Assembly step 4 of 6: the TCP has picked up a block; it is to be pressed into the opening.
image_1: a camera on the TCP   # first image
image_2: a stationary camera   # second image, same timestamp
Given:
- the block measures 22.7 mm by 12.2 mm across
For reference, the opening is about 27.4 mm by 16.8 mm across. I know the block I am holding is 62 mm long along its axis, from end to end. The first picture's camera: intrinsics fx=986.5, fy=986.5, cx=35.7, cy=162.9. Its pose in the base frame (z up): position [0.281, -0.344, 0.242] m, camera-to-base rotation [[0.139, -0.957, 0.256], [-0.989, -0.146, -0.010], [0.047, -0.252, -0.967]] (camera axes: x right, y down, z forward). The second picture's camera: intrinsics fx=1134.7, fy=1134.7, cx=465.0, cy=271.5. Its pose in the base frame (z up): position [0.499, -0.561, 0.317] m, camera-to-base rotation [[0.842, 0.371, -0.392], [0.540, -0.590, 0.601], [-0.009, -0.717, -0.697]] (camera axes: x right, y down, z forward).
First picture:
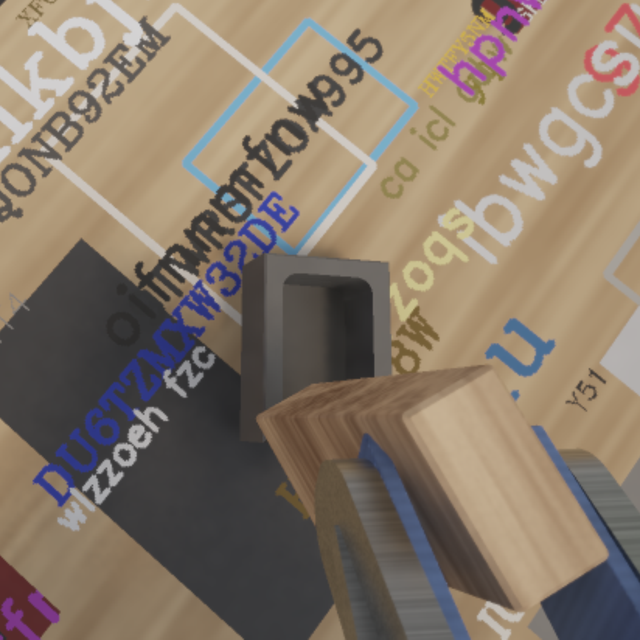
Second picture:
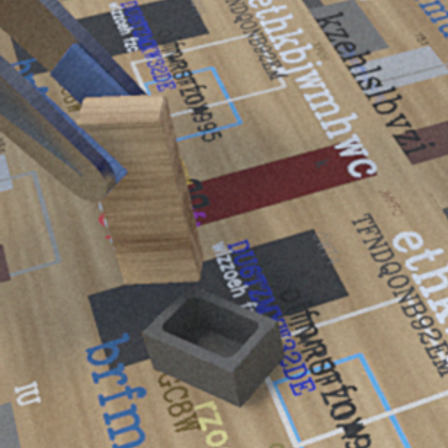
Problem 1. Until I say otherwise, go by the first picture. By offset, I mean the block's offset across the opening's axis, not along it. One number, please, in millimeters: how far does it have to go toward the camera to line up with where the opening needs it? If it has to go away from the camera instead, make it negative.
-7.6 mm

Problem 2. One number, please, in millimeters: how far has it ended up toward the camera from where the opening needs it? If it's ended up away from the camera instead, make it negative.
+7.6 mm

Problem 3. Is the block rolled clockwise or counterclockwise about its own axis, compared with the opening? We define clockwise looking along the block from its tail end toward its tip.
Counterclockwise

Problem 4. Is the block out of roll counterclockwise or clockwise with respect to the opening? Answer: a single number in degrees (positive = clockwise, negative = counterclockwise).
-32

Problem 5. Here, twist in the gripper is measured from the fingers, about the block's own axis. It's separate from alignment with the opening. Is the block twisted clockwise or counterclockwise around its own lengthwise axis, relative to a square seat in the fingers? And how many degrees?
25° counterclockwise
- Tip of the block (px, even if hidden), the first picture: [319, 461]
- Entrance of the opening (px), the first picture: [328, 349]
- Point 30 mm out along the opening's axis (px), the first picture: [393, 336]
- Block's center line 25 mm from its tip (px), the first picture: [376, 468]
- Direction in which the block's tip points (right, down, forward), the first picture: [-0.05, 0.25, 0.97]
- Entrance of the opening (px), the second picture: [210, 326]
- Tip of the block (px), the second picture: [165, 270]
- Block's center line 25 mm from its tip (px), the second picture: [148, 209]
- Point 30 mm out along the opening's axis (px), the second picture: [193, 255]
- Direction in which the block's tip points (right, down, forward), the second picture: [0.01, 0.72, 0.70]
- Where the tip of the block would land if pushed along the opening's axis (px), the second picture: [171, 294]
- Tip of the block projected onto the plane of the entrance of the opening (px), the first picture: [299, 459]

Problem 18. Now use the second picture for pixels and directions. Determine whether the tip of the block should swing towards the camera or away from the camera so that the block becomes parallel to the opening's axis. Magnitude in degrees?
0°
